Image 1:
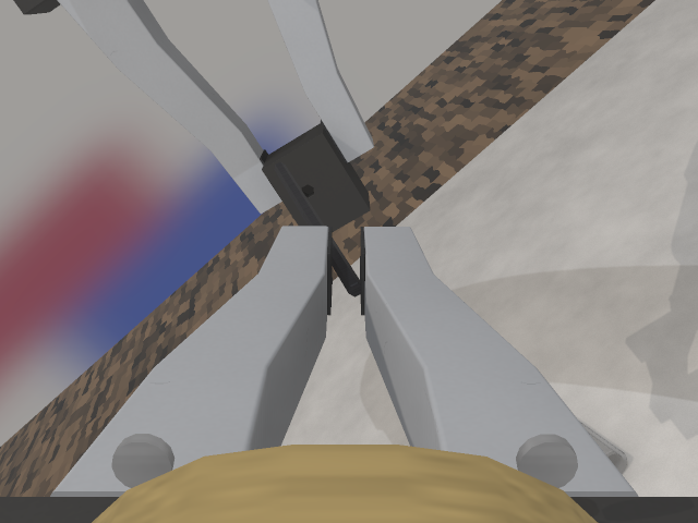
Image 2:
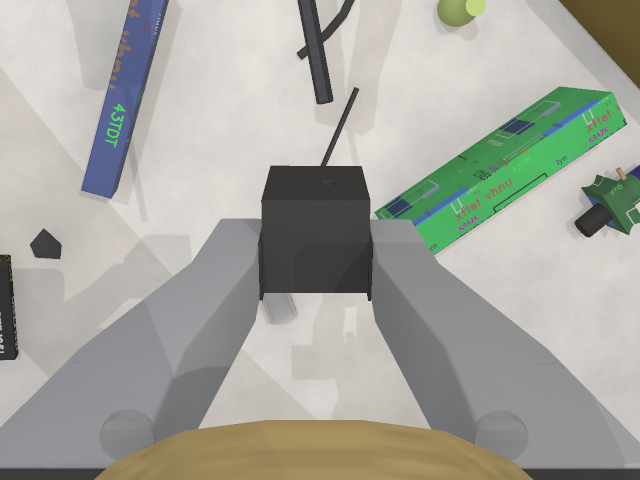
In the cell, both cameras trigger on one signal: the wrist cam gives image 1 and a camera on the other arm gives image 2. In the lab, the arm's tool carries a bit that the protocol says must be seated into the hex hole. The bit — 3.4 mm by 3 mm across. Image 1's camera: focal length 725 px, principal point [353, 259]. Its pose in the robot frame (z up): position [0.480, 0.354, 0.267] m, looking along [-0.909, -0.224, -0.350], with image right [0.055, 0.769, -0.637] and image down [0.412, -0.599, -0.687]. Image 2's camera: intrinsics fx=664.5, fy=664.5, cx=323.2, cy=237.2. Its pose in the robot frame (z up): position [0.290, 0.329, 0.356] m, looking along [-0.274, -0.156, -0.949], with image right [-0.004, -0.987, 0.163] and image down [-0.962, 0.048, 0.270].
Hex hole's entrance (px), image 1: [307, 191]
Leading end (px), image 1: [279, 167]
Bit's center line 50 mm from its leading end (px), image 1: [325, 240]
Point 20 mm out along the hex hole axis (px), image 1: [304, 210]
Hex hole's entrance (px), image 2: [327, 182]
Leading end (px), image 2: [325, 103]
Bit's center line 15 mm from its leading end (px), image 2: [310, 24]
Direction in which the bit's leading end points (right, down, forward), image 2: [0.19, 0.98, 0.11]
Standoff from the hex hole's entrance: 19.9 mm
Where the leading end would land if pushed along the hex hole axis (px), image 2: [324, 201]
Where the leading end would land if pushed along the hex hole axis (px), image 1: [285, 151]

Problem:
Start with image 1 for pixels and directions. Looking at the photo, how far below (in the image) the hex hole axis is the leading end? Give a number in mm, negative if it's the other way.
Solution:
-12.8

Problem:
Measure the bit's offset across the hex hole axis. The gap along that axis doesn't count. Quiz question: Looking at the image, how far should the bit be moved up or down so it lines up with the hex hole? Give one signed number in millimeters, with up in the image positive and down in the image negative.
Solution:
-12.8 mm

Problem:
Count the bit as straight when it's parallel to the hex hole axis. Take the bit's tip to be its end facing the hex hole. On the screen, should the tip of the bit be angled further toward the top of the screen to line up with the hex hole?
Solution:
No

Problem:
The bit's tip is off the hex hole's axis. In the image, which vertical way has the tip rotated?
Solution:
Up

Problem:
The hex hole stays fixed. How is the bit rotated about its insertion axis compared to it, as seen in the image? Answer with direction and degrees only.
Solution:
clockwise 10 degrees

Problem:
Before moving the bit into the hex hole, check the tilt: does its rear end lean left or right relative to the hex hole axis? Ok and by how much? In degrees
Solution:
Right, 17 degrees

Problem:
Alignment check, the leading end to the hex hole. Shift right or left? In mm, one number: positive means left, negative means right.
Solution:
-6.7

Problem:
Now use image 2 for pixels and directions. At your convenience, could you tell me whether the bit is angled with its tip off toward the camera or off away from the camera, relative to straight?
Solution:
Toward

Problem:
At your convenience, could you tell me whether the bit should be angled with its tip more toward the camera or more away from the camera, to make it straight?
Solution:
Away

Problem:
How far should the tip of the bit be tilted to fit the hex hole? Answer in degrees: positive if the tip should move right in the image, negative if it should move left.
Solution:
-11°

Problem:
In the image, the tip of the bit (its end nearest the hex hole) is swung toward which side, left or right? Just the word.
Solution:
right
